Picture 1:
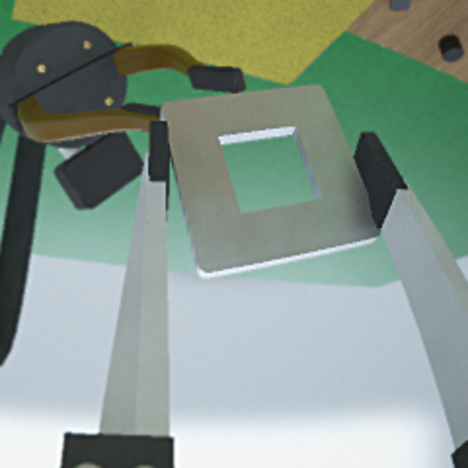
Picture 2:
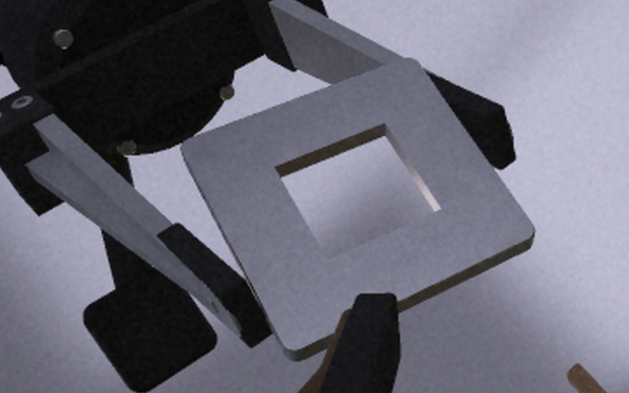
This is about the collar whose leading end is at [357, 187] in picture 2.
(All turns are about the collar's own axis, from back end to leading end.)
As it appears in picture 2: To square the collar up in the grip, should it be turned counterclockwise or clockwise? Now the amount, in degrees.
counterclockwise, 11.9°
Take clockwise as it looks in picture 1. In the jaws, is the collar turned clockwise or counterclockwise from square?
counterclockwise
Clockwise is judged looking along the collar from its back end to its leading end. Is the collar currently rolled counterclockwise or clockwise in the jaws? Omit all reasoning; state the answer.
counterclockwise
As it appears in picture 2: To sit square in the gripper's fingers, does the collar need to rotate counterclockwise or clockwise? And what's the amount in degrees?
counterclockwise, 11.9°
